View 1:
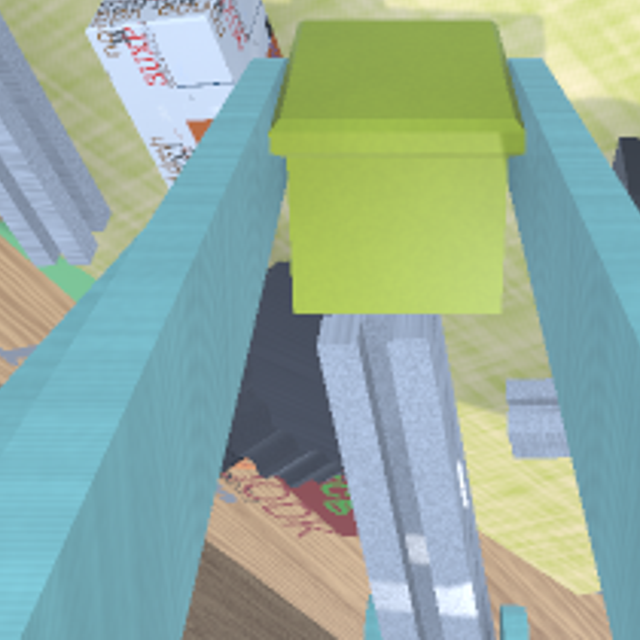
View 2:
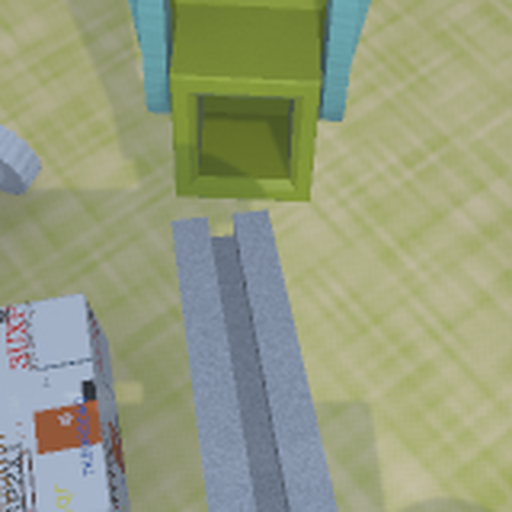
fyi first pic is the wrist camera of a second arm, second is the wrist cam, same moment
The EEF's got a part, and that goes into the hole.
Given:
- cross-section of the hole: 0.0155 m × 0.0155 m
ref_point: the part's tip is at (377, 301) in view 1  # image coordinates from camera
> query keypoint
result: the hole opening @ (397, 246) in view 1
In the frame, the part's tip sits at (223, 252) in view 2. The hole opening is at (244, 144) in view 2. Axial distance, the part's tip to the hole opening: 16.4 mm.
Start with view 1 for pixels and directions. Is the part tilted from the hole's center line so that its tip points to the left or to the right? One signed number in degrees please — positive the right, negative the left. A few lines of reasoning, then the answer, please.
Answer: Tip at (377, 301)
50 mm back along its center line: (428, 562)
If it were straight, that would be at (379, 558)
The difference has a component of 48.8 px to the right
At about 6.32 px/mm, that's 48.8 / 6.32 = 7.7 mm
Its rear end leans asin(7.7 / 50) = 9° that way, so its tip points to the left
Final answer: -9

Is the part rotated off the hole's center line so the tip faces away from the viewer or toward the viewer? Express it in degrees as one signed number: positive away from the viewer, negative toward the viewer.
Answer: 1

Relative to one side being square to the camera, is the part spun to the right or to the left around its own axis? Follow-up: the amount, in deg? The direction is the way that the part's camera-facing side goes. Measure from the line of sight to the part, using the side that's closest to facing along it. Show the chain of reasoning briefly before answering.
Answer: Across its tip, its midline runs from (325, 305) to (429, 296)
Square to the camera, that would run from (325, 313) to (428, 288)
So it's rolled about 13° to the left
Final answer: 13° left

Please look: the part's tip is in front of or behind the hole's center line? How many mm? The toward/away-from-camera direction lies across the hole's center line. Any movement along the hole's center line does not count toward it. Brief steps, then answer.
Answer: View 1: tip at (377, 301), hole at (397, 246)
View 2: tip at (223, 252), hole at (244, 144)
Let g be the gap along the axis, d the offset away from view 1's camera, and s the offset to the right in view 1
s ≈ -2.7 mm
In view 1 it looks 7.2 mm out along the axis: 0.78 g - 0.63 d - 0.01 s = 7.2
In view 2 it looks 16.7 mm out along the axis: 0.59 g + 0.81 d = 16.7
Solving: g = 16.3 mm, d = 8.8 mm
Final answer: 8.8 mm behind
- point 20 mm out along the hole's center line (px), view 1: (397, 372)
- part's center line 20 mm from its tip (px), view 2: (239, 342)
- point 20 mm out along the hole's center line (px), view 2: (241, 225)
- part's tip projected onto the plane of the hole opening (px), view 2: (226, 186)
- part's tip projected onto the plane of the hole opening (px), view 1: (376, 202)

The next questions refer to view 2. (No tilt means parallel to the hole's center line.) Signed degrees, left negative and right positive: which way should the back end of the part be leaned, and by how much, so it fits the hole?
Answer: -9°

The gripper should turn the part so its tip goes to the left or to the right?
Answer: So the tip goes to the right.

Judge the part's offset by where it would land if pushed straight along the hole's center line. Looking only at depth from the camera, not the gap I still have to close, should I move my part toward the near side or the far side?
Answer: Toward the near side.

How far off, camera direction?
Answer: 8.9 mm too far from the camera.
